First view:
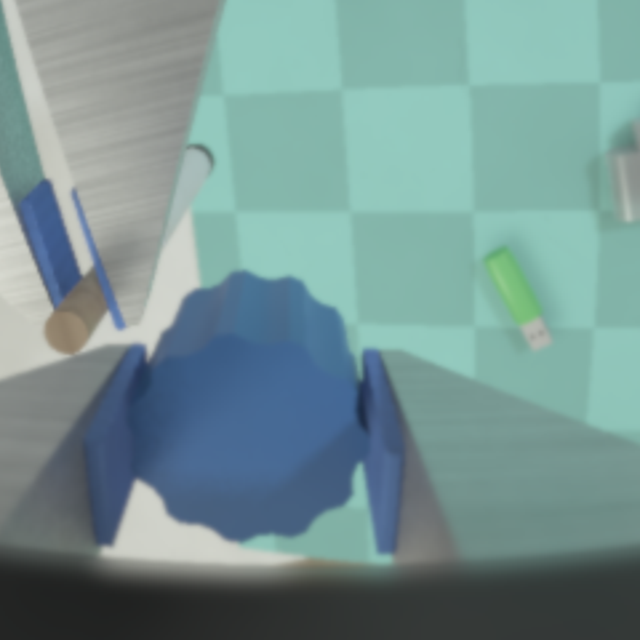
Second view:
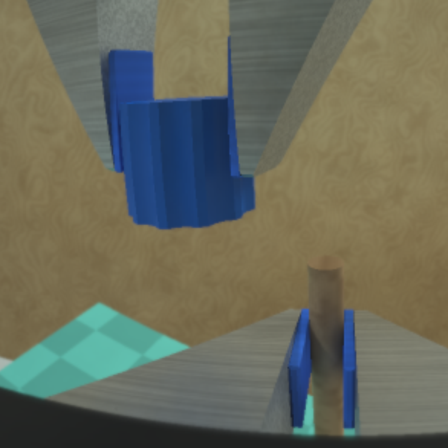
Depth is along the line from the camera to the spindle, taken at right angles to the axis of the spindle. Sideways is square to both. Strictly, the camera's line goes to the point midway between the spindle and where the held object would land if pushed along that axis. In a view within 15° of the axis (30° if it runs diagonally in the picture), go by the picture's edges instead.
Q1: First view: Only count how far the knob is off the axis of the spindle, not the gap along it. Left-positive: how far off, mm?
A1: -20.8 mm
